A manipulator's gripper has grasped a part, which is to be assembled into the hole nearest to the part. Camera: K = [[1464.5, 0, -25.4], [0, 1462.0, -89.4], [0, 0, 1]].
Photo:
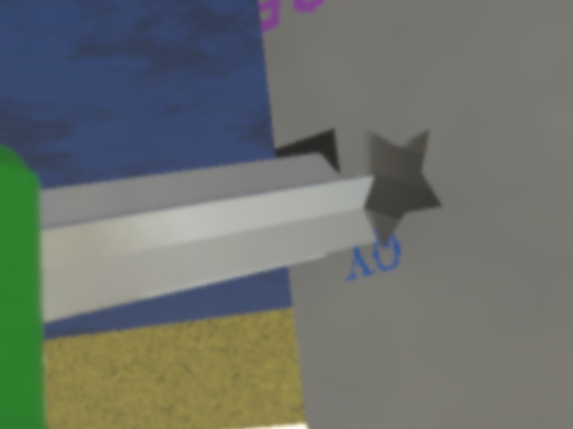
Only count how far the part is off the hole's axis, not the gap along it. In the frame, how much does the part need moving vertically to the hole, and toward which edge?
3.7 mm, toward the top edge
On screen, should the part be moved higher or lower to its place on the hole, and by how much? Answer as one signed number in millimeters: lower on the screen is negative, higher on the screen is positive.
+3.7 mm
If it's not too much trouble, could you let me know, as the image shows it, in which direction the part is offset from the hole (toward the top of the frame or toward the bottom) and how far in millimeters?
Toward the bottom of the frame, 3.7 mm
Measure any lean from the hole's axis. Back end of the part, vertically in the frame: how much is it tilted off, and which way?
13.3°, down
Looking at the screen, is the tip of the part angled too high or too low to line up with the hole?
Too high
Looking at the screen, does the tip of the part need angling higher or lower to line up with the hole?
Lower
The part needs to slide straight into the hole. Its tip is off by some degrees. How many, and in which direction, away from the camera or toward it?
12.8 degrees, away from the camera.
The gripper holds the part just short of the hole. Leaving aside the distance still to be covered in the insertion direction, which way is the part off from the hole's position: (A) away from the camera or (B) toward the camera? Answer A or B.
A
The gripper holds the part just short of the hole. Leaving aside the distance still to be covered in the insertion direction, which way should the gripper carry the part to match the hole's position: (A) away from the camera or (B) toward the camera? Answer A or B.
B
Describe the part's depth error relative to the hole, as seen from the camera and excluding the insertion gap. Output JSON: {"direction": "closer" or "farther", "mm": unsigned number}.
{"direction": "farther", "mm": 2.4}
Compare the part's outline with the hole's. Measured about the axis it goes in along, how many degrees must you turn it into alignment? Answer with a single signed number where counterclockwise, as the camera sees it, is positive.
+17.2 degrees
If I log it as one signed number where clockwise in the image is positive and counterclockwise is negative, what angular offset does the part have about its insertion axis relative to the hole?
17.2°
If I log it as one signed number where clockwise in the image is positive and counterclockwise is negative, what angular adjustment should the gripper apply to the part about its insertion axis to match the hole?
-17.2°
